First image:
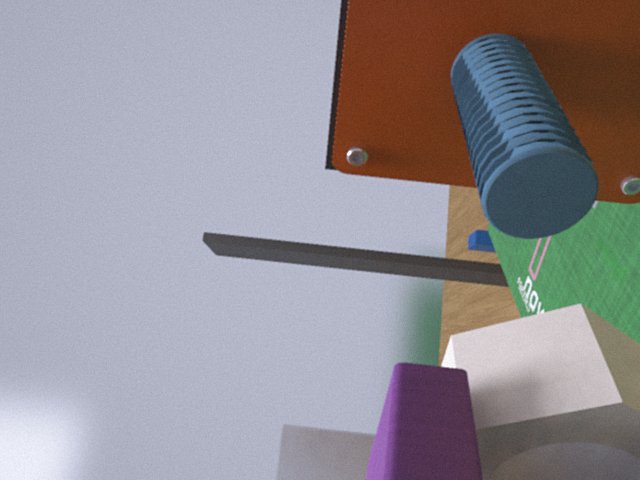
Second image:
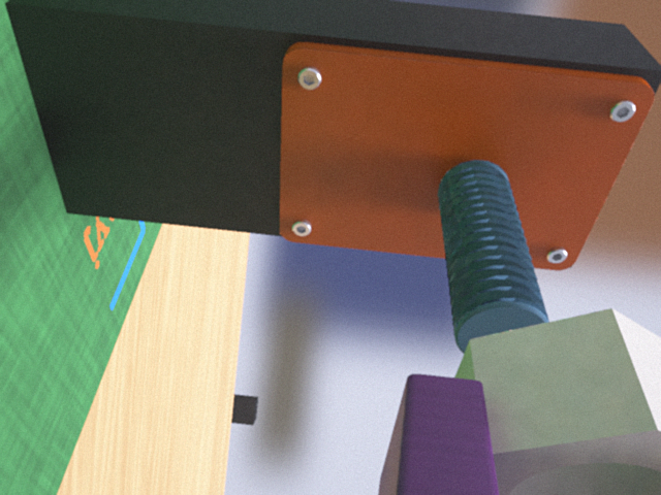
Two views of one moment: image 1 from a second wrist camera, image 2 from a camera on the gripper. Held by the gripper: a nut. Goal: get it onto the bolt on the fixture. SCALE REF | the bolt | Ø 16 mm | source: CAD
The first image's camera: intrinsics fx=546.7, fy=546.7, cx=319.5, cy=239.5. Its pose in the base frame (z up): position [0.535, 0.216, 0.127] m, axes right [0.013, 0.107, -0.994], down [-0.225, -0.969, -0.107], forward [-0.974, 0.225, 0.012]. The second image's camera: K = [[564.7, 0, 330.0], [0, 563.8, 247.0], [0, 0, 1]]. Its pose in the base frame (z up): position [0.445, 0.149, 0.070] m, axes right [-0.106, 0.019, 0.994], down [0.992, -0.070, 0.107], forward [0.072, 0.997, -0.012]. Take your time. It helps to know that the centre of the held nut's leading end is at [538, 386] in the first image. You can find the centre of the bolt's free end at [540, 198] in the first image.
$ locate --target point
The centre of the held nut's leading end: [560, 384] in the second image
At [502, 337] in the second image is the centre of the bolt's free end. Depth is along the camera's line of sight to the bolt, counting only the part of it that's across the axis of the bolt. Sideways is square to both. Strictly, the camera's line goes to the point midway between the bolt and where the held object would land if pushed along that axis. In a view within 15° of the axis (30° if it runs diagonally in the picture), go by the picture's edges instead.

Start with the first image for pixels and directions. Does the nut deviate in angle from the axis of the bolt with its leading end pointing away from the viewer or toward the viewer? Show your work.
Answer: If it were straight, the nut would be seen about 56° from end-on
It's seen about 52° from end-on
Its tail end leans 56 - 52 = 4° toward the viewer, so its leading end points away from the viewer
=> Away

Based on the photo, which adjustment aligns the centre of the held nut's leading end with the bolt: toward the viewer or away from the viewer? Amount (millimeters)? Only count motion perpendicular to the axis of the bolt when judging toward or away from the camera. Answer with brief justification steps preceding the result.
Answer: The first image: leading end at [538, 386], bolt at [540, 198]
The second image: leading end at [560, 384], bolt at [502, 337]
Let g be the gap along the axis, d the offset away from the first image's camera, and s the offset to the right in the first image
s ≈ -7.5 mm
In the first image it looks 22.5 mm out along the axis: 0.62 g + 0.78 d + 0.06 s = 22.5
In the second image it looks 6.4 mm out along the axis: 0.77 g - 0.63 d + 0.09 s = 6.4
Solving: g = 20.2 mm, d = 13.4 mm
=> Toward, 13.4 mm

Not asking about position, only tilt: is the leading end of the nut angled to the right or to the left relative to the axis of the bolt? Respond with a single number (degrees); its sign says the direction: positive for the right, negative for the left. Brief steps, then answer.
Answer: Leading end at [538, 386]
10 mm back along its center line: [558, 457]
If it were straight, that would be at [558, 460]
The difference has a component of 1.4 px to the right
At about 9.27 px/mm, that's 1.4 / 9.27 = 0.2 mm
Its tail end leans asin(0.2 / 10) = 1° that way, so its leading end points to the left
=> -1

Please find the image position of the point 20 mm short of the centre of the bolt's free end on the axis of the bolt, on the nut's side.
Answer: [581, 303]

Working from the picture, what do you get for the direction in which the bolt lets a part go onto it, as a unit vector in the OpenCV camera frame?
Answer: [0.08, -0.64, 0.76]

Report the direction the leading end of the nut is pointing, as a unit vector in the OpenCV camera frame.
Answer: [0.09, -0.59, 0.80]

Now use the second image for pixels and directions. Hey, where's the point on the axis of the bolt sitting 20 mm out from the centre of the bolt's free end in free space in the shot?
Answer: [524, 448]

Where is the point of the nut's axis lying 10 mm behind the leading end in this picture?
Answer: [581, 464]

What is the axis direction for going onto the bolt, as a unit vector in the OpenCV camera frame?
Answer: [0.08, -0.65, 0.76]

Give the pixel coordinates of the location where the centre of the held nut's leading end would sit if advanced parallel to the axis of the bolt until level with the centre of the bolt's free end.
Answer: [529, 270]

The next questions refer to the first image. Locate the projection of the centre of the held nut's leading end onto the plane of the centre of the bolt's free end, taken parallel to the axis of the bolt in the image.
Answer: [508, 277]

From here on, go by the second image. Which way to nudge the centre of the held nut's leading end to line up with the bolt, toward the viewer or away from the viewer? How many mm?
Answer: Away, 13.9 mm

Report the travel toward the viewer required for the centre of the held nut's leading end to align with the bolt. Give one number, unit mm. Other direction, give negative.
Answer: -13.9

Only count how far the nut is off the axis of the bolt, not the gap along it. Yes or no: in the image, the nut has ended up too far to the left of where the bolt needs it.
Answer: No

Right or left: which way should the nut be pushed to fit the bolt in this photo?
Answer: It should be pushed to the left.

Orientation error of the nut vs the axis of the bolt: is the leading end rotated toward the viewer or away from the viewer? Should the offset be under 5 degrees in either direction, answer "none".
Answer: none

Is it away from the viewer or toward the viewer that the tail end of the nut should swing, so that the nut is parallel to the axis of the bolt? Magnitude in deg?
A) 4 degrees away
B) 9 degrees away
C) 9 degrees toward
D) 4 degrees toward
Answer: D
